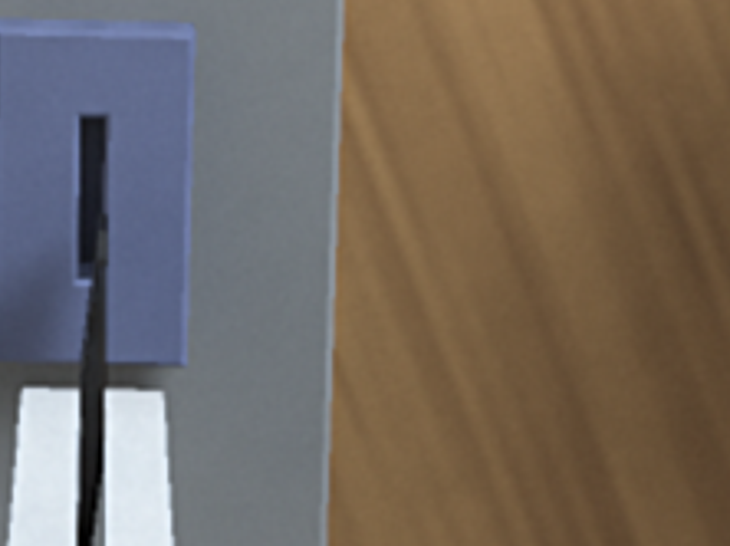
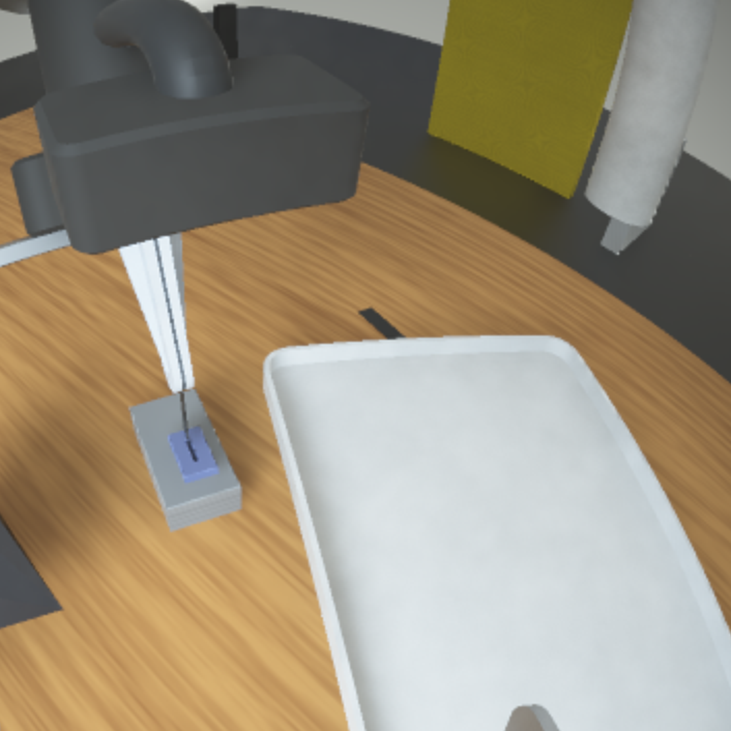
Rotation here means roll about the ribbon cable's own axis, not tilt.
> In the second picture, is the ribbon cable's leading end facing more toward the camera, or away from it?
Away
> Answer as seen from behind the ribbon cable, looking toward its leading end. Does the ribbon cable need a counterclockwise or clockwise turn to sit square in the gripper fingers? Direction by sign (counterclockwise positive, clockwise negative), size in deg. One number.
6
